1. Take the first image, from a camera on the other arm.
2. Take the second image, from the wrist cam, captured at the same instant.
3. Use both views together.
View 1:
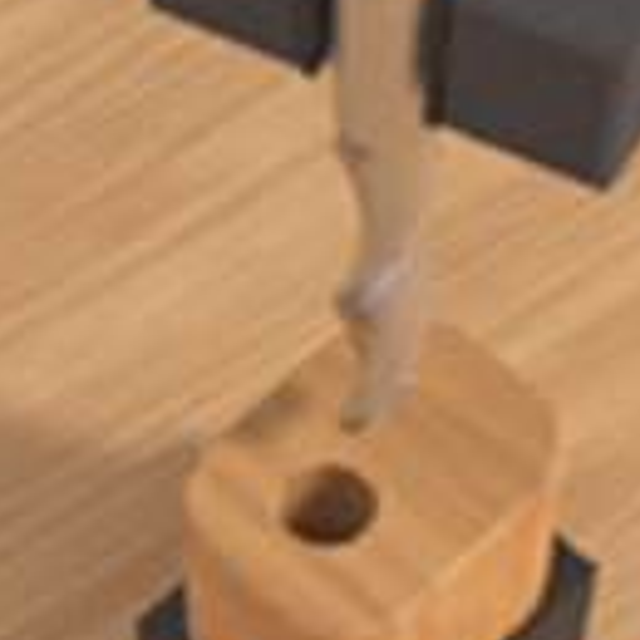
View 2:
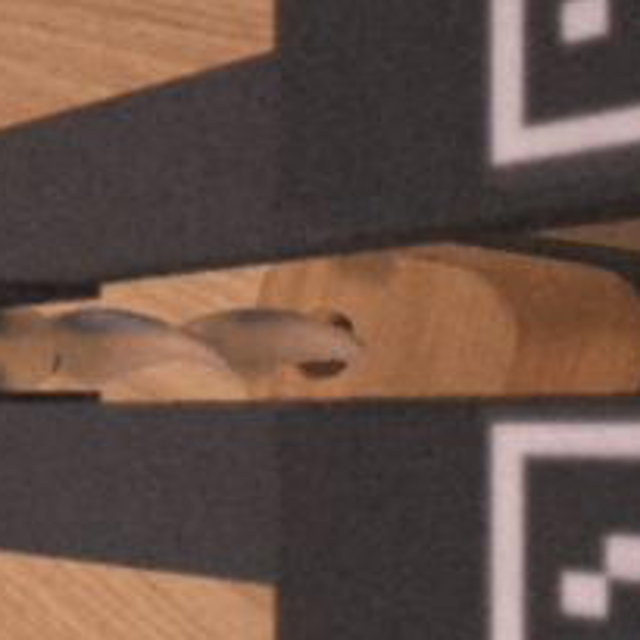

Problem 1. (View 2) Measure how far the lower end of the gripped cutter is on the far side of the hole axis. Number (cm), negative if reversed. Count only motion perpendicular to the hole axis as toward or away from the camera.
-0.72
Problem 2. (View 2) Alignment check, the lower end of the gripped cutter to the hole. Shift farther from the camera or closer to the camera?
Farther
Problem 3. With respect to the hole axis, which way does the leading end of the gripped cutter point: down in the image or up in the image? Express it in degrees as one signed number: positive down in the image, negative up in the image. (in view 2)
-1
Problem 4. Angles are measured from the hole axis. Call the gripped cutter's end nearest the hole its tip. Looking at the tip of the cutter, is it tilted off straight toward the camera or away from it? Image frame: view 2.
Toward
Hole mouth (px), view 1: (326, 503)
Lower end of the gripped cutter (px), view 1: (374, 402)
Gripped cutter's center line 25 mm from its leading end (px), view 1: (382, 227)
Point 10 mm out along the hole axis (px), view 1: (328, 437)
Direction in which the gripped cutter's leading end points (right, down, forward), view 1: [0.04, 0.50, 0.86]
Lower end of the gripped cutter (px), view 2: (336, 343)
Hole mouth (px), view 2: (320, 342)
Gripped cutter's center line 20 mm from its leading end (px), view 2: (188, 346)
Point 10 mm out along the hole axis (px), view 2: (255, 341)
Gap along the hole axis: 0.62 cm
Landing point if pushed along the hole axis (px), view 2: (377, 343)
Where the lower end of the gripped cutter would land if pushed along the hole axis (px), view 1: (372, 443)
